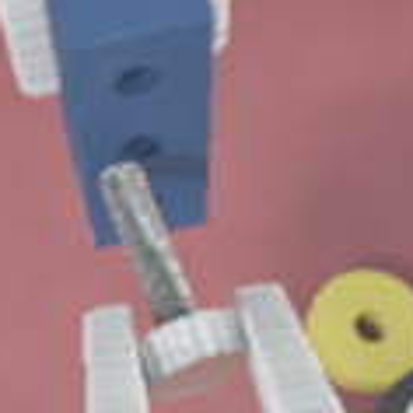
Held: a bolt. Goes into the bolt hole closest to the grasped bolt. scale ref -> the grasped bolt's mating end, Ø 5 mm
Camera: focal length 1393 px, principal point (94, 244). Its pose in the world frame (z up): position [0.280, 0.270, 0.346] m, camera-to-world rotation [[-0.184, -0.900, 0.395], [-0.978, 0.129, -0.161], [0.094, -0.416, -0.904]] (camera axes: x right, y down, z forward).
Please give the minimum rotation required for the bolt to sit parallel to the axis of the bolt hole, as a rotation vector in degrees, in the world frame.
[0, 1, -6]
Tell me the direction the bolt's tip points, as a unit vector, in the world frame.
[0.99, 0.16, -0.02]
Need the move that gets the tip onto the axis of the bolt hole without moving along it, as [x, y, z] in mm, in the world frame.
[0.2, -3.2, 0.4]
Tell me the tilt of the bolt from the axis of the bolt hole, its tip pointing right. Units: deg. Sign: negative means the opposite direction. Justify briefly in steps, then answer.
Tip at (119, 174)
20 mm back along its center line: (183, 332)
If it were straight, that would be at (164, 335)
The difference has a component of 19.3 px right
At about 9.46 px/mm, that's 19.3 / 9.46 = 2.0 mm
Its tail end leans asin(2.0 / 20) = 6° that way, so its tip points left
Final answer: -6
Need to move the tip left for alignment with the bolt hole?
no
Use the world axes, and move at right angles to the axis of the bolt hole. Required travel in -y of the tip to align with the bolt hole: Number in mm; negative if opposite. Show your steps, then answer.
Move right ≈ 3.2 mm, along [0.05, -0.97, 0.24]
Move away from the camera ≈ 0.4 mm, along [-0.03, -0.24, -0.97]
y: 3.2 × -0.97 + 0.4 × -0.24 = -3.2 mm
Final answer: 3.2
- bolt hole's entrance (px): (141, 148)
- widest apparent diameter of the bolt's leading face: 43 px
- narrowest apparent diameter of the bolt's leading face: 18 px
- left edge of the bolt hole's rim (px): (118, 154)
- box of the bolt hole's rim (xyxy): [118, 134, 164, 160]
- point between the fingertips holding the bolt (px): (183, 314)
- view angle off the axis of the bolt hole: 61°
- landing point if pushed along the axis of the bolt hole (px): (113, 154)
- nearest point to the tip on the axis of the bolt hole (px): (146, 167)
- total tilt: 6°
